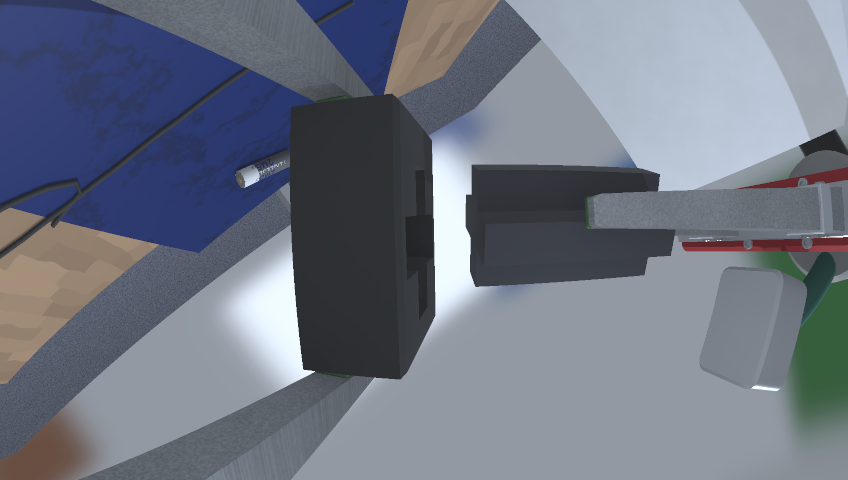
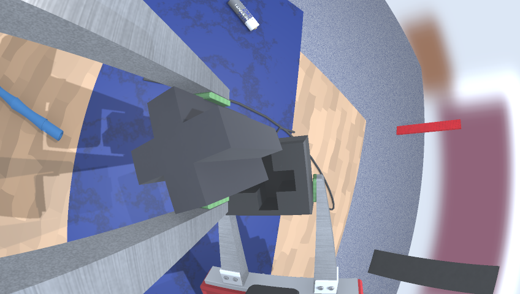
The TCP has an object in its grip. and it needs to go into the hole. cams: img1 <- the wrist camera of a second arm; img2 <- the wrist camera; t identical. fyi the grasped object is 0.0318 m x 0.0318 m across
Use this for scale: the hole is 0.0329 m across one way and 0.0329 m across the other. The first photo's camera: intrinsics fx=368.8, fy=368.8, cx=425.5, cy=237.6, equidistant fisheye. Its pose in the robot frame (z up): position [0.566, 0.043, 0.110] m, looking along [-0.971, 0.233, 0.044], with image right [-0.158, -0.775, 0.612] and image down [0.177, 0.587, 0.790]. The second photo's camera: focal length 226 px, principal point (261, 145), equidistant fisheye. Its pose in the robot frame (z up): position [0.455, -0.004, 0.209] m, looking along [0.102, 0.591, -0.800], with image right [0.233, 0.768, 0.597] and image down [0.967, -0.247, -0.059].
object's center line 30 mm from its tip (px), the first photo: (575, 223)
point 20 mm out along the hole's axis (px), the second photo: (252, 196)
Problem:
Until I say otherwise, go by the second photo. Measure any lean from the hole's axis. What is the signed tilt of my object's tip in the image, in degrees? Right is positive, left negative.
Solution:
2°
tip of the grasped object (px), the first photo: (473, 225)
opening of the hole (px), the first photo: (422, 241)
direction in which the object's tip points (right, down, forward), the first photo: [-1.00, 0.03, -0.03]
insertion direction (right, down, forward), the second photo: [0.27, -0.16, 0.95]
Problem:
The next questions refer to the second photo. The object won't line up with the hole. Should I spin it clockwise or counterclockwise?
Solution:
Spin it 15° clockwise.
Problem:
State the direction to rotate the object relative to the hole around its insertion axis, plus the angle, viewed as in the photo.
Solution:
clockwise, 15°
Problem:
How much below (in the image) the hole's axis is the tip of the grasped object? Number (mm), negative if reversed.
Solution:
-18.8
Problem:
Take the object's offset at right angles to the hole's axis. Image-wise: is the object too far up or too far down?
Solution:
Too far up
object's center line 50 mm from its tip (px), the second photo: (183, 149)
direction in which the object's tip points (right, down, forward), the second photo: [0.30, 0.03, 0.95]
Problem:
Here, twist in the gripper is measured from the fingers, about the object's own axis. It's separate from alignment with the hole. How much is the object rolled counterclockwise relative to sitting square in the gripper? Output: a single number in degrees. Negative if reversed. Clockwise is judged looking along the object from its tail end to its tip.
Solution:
20
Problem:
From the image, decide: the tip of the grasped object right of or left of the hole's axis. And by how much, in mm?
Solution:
left, 5.2 mm
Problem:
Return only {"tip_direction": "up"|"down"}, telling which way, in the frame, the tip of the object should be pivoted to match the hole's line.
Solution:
{"tip_direction": "up"}
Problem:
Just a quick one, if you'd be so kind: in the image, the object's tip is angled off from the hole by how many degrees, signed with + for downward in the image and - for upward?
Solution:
+11°
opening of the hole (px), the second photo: (264, 182)
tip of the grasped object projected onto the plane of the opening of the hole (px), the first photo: (433, 226)
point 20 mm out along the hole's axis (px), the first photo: (512, 240)
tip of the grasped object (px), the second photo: (247, 150)
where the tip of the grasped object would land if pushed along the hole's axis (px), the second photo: (254, 147)
